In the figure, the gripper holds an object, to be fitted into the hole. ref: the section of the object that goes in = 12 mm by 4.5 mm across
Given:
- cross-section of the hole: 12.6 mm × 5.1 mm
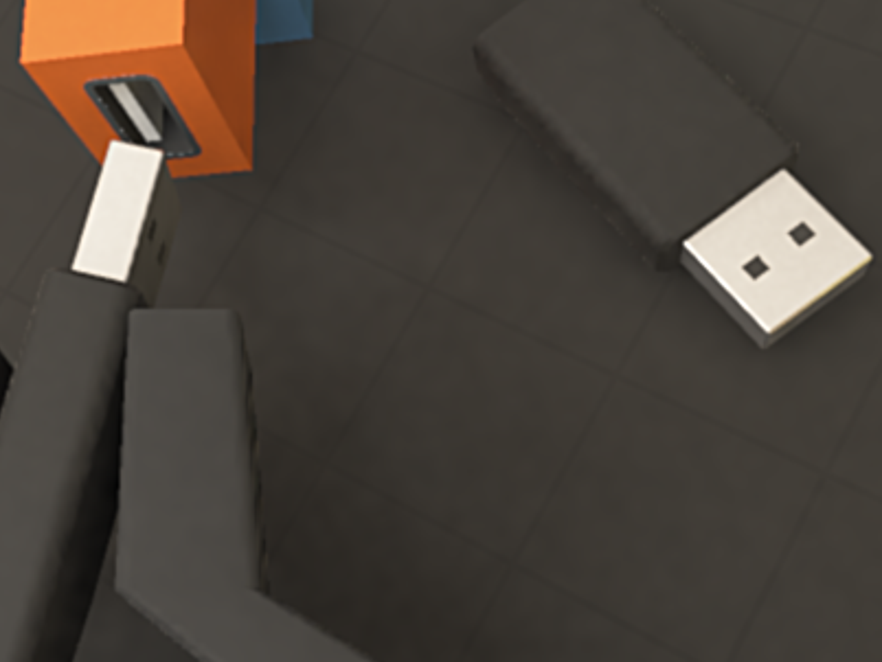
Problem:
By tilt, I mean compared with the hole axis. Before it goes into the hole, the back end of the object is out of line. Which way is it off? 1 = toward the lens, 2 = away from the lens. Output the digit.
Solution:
2
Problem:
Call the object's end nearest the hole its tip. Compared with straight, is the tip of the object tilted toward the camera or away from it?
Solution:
The tip is tilted 6° toward the camera.
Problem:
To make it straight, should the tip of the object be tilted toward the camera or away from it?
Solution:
The tip should be tilted 6° away from the camera.
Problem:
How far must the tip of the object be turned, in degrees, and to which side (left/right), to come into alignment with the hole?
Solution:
13 degrees, left
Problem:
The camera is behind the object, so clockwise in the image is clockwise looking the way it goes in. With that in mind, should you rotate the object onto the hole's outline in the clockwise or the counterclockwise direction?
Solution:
Rotate it in the counterclockwise direction.
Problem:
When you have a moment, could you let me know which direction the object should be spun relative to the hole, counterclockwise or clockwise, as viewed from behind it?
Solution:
Counterclockwise
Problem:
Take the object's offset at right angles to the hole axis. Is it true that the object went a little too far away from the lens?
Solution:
No
